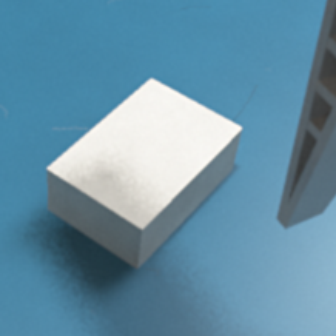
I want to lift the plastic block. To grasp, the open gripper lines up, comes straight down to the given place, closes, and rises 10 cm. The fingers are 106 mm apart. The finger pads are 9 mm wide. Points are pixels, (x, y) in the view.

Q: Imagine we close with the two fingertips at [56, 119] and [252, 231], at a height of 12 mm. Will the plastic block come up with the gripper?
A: Yes.
